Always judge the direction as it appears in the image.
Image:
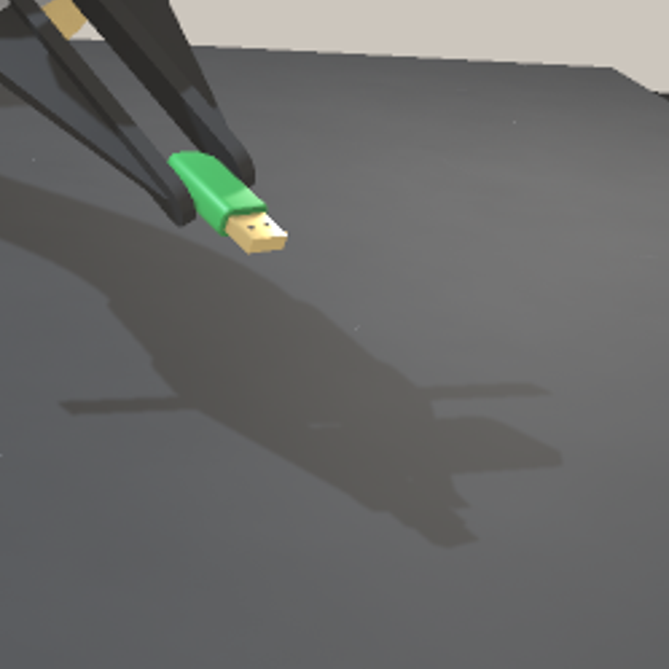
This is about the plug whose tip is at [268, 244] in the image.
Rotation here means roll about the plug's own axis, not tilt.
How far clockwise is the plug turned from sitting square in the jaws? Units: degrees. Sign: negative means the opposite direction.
28
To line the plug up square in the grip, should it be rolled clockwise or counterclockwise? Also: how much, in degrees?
28° counterclockwise
